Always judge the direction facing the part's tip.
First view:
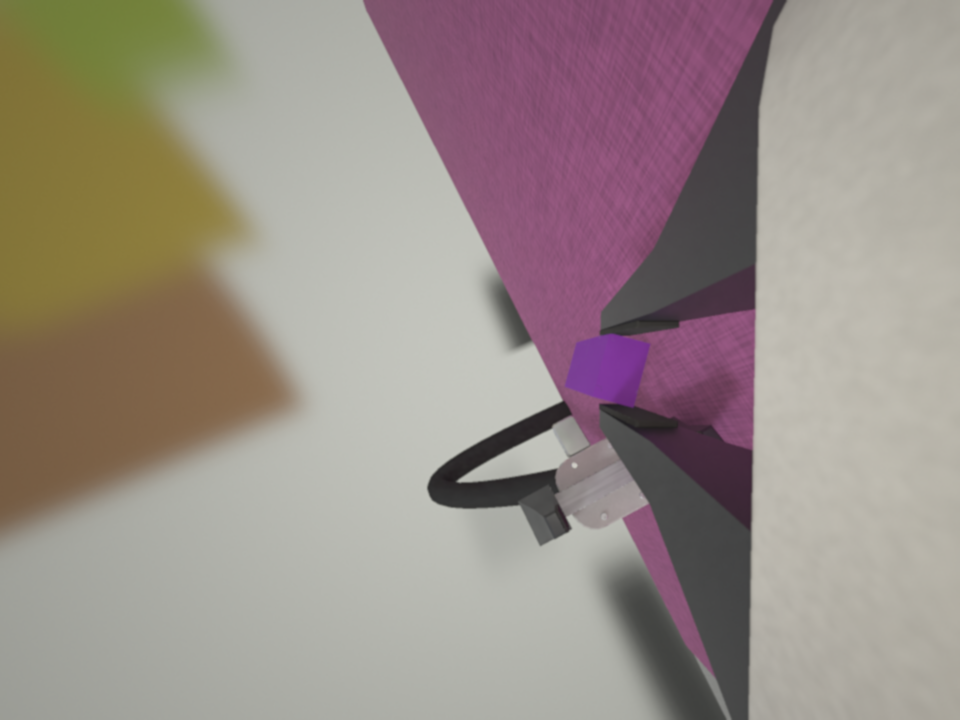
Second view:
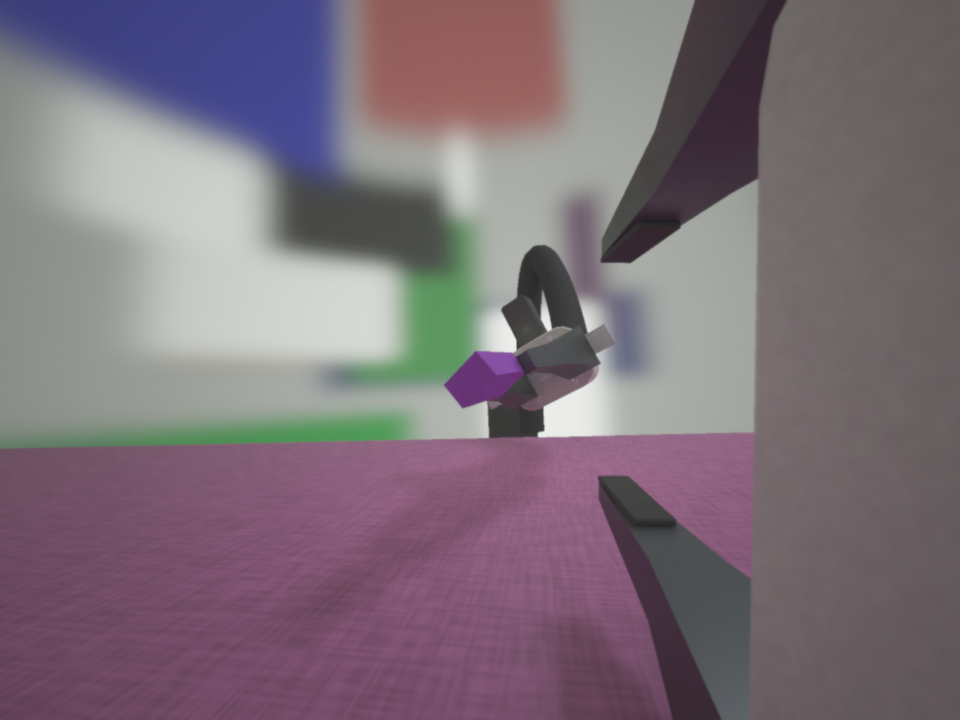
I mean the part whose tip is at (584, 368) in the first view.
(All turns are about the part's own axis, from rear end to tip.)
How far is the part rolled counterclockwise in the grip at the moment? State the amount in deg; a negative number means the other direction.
14.5

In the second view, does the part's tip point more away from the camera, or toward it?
toward
